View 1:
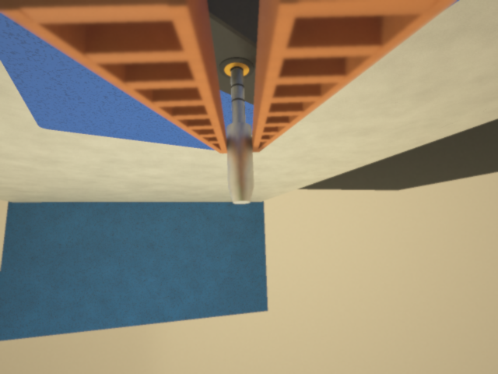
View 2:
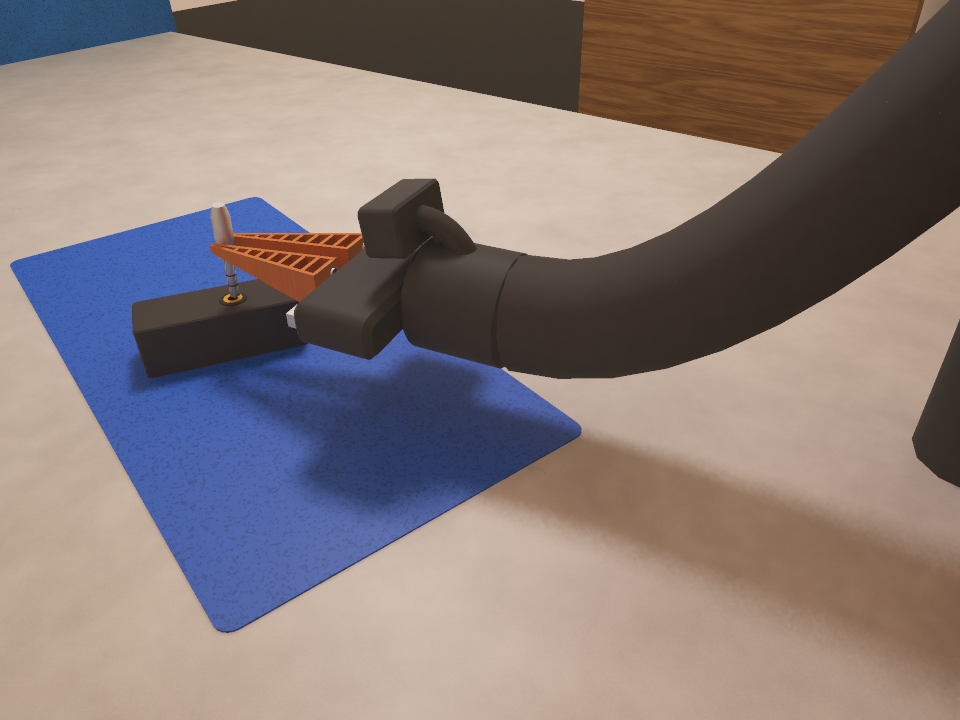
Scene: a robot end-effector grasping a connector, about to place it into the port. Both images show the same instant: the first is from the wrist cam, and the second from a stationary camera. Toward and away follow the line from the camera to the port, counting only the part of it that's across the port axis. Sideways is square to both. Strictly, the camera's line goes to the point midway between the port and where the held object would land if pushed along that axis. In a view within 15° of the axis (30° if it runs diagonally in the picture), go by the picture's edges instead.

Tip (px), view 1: [237, 70]
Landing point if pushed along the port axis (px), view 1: [236, 66]
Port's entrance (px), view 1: [236, 70]
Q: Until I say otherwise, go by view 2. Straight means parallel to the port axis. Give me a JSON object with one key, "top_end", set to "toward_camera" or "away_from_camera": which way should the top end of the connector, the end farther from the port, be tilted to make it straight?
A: {"top_end": "away_from_camera"}
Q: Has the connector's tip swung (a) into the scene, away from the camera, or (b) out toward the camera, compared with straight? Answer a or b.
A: a
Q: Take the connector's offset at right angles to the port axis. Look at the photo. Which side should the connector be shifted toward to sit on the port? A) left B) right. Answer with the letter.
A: A
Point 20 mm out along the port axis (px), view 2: [226, 271]
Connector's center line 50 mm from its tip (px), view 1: [240, 169]
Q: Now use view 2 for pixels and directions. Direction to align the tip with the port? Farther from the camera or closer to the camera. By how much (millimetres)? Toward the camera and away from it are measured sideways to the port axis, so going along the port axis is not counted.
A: Farther, 2.0 mm
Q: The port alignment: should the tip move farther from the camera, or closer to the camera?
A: Farther
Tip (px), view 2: [235, 296]
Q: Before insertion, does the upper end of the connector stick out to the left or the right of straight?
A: right
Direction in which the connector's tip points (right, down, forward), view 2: [-0.04, 0.80, 0.60]
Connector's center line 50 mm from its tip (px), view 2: [222, 227]
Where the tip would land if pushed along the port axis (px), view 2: [235, 298]
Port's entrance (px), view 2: [232, 297]
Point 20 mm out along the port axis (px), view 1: [237, 107]
